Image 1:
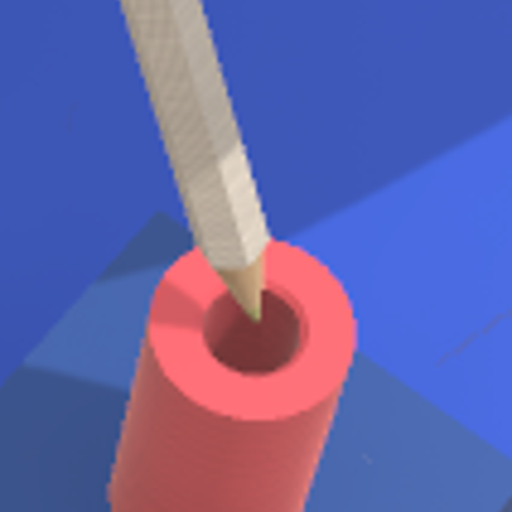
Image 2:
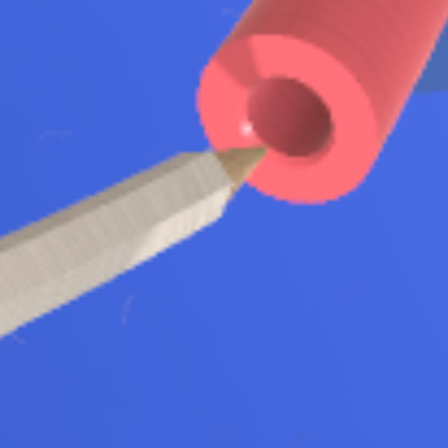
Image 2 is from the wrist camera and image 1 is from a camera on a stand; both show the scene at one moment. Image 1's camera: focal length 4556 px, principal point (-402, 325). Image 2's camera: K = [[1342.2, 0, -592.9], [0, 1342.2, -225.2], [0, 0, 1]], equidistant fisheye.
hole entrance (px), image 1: (252, 327)
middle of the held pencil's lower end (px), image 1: (256, 318)
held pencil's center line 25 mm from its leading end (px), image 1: (221, 204)
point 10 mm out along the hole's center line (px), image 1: (261, 294)
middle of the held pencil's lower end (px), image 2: (264, 149)
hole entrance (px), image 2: (285, 121)
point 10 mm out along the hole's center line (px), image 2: (256, 165)
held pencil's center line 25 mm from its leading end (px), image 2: (165, 203)
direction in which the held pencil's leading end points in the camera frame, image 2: [0.91, -0.07, 0.41]
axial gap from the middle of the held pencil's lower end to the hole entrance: 5 mm
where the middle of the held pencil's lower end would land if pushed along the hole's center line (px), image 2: (279, 126)
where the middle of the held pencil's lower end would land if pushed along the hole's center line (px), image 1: (251, 336)
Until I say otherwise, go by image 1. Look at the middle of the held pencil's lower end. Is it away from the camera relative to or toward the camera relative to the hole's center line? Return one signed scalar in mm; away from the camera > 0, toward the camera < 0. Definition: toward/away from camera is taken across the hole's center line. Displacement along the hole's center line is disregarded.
-1
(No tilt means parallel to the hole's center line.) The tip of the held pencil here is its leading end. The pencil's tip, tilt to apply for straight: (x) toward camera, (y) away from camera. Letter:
y
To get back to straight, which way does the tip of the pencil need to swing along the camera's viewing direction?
Away from the camera
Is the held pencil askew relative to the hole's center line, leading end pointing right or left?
right
